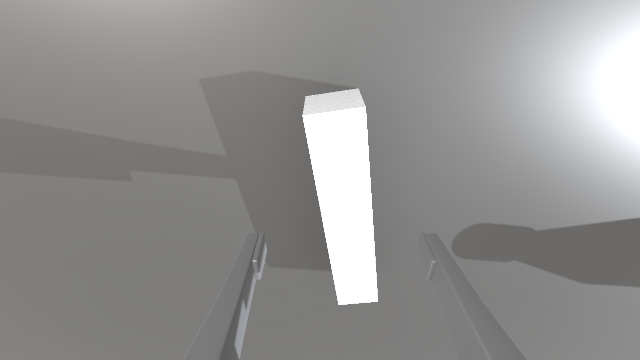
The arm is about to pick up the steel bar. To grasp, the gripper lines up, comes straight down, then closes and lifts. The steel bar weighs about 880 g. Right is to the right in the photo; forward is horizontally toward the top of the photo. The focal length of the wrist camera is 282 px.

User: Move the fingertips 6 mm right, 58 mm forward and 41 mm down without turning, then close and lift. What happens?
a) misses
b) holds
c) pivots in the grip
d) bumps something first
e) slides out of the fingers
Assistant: c

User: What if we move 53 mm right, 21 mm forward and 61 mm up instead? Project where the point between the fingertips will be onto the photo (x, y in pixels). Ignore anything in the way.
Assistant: (551, 347)

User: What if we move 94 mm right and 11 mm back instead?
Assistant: (522, 256)

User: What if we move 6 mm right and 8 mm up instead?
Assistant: (355, 254)

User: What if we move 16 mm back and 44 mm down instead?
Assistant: (336, 210)
